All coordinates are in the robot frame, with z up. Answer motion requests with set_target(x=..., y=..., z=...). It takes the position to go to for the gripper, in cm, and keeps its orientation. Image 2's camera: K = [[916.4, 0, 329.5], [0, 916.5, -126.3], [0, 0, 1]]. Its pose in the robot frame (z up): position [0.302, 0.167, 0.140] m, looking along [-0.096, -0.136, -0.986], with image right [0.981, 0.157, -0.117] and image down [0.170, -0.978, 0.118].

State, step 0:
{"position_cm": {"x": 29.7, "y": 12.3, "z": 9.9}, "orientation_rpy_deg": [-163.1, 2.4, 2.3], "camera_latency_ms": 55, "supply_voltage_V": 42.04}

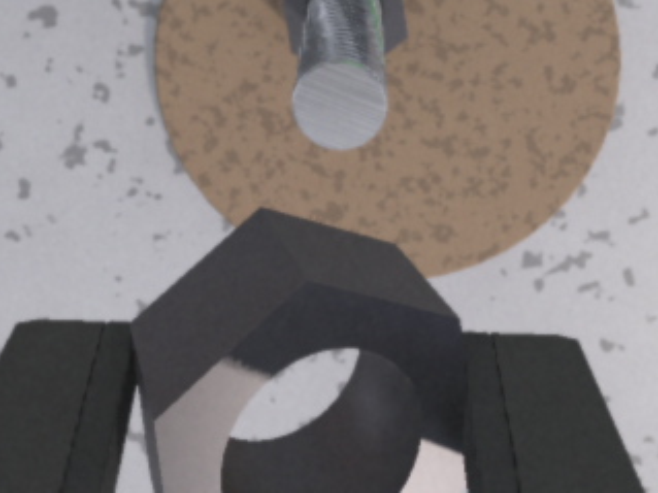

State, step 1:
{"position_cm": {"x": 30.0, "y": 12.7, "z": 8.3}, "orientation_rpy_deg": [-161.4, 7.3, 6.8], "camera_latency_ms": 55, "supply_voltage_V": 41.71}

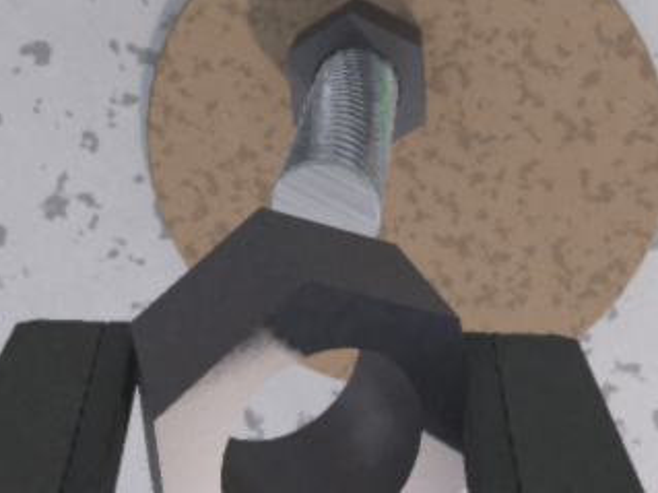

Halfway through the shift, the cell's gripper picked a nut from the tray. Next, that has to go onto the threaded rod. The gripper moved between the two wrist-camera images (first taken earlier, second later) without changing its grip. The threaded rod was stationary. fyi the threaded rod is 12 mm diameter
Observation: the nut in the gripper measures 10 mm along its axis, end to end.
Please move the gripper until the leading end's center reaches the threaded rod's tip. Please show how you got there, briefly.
Now at {"x": 30.0, "y": 12.7, "z": 8.3}
Move by {"x": 0.0, "y": -0.5, "z": -3.0}
x: 30.0 + 0.0 = 30.0
y: 12.7 - 0.5 = 12.2
z: 8.3 - 3.0 = 5.3
Answer: set_target(x=30.0, y=12.2, z=5.3)

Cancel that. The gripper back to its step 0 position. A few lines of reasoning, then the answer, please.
Now at {"x": 30.0, "y": 12.7, "z": 8.3}
Move by {"x": -0.3, "y": -0.4, "z": 1.6}
x: 30.0 - 0.3 = 29.7
y: 12.7 - 0.4 = 12.3
z: 8.3 + 1.6 = 9.9
Answer: set_target(x=29.7, y=12.3, z=9.9)
